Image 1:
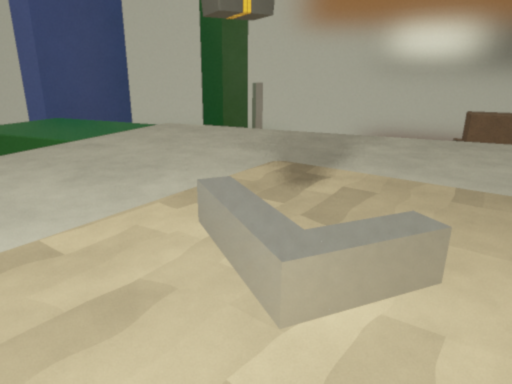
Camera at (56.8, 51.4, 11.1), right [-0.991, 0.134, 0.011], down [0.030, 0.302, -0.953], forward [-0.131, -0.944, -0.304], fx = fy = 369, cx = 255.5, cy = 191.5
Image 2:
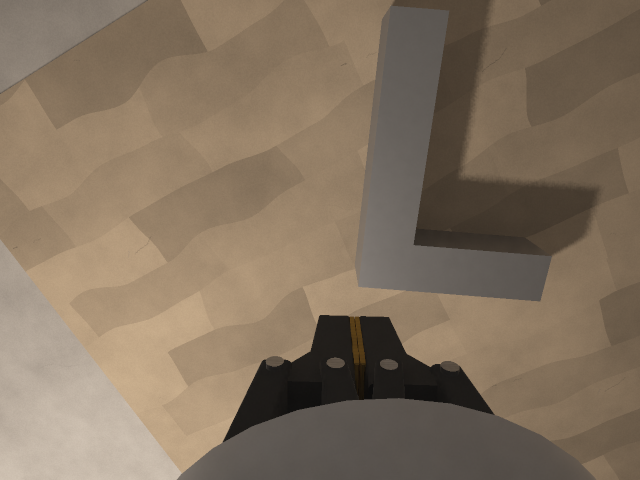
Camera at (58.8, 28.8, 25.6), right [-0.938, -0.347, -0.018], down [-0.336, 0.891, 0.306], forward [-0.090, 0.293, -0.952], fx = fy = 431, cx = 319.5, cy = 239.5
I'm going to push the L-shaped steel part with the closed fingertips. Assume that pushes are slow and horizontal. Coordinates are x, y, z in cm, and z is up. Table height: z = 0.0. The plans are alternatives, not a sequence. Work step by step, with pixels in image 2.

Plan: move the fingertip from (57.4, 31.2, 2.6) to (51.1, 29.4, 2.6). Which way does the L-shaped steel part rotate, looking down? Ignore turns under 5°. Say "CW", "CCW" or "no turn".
Center of mass: (421, 196)
Path: (336, 155) to (459, 165)
Looking along the push, its line passes 2.0 cm left of the center of mass.
Pushing on the left turns it clockwise.
Answer: CW

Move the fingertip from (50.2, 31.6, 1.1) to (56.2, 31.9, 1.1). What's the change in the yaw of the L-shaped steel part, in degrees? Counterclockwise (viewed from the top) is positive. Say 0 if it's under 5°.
Center of mass: (421, 196)
Path: (450, 202) to (351, 171)
Looking along the push, its line passes 0.1 cm right of the center of mass.
That leaves almost no lever to turn it.
Answer: 0

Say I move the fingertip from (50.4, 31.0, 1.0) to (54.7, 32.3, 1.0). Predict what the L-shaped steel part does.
Center of mass: (421, 196)
Path: (450, 192) to (372, 186)
Looking along the push, its line passes 0.2 cm right of the center of mass.
That leaves almost no lever to turn it.
Answer: It slides along with almost no turn.

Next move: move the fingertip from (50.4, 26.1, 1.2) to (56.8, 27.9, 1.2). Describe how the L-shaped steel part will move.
Center of mass: (421, 196)
Path: (491, 108) to (368, 98)
Looking along the push, its line passes 5.0 cm right of the center of mass.
Pushing on the right turns it counterclockwise.
Answer: It slides, and turns counterclockwise by about 30° (seen from above).

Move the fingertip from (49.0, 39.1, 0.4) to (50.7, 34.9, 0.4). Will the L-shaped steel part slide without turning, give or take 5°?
Center of mass: (421, 196)
Path: (413, 312) to (416, 247)
Looking along the push, its line passes 0.1 cm right of the center of mass.
That leaves almost no lever to turn it.
Answer: Yes.
